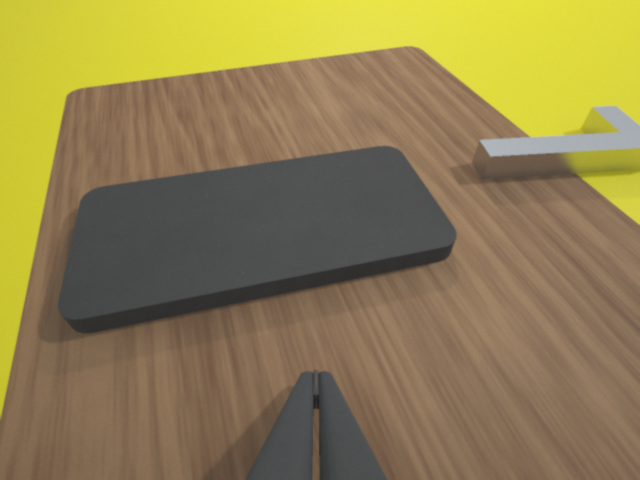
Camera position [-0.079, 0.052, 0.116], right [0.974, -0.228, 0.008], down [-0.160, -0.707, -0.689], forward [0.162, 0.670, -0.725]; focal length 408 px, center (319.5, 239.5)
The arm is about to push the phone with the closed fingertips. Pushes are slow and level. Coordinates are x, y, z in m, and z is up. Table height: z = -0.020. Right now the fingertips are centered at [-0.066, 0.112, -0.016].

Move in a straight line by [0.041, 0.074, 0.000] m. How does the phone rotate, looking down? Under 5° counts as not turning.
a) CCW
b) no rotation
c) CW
a
